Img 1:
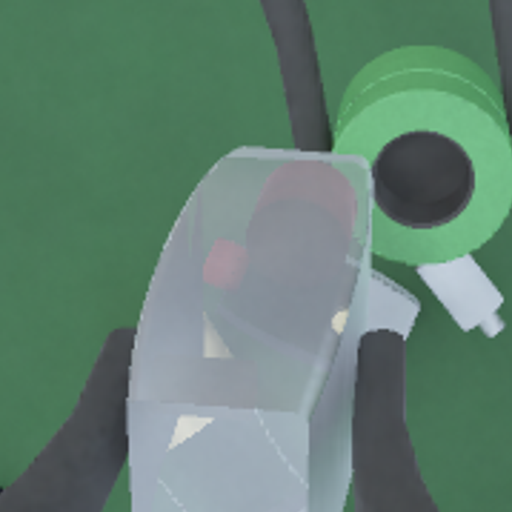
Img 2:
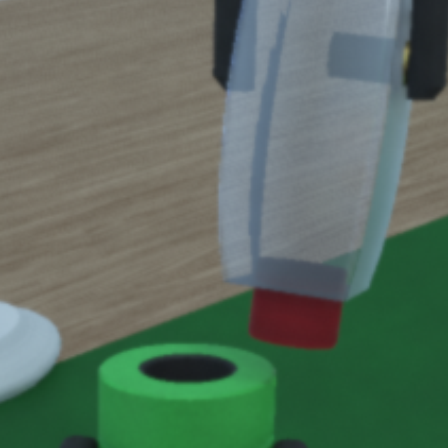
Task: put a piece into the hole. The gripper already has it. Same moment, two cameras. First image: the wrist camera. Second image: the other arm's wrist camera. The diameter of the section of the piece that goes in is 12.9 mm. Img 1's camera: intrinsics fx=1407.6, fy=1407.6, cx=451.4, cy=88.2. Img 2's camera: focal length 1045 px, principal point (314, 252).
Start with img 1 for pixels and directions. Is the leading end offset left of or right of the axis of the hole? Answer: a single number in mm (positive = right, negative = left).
-14.8

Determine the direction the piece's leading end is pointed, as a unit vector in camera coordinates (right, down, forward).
[0.06, -0.42, 0.90]

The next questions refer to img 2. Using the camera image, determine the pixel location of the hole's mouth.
(188, 367)

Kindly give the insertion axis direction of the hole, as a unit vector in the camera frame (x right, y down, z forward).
[-0.04, 0.98, 0.19]

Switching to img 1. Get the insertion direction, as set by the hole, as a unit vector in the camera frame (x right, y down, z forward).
[-0.02, -0.30, 0.96]

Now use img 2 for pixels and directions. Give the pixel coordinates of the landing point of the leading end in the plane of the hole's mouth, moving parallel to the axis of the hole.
(290, 374)

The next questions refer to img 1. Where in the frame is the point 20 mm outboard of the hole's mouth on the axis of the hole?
(423, 238)

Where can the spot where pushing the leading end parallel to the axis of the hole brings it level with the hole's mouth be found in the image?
(312, 186)

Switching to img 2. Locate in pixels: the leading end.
(292, 340)

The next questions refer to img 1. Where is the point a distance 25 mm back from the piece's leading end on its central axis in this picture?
(277, 307)

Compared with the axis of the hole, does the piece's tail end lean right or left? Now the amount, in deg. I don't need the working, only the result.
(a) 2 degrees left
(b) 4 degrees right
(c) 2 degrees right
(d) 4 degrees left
d

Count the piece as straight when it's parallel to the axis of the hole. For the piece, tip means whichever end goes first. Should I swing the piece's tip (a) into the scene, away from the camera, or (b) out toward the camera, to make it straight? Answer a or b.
a

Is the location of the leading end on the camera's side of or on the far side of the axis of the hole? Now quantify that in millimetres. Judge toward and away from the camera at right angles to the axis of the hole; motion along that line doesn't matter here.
2.3 mm to the far side

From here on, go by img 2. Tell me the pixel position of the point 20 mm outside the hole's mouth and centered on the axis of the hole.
(190, 231)

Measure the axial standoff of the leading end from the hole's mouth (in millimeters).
5.1

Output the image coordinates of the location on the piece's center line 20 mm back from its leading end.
(311, 201)

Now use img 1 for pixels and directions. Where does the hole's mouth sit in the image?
(422, 180)

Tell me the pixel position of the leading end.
(309, 200)
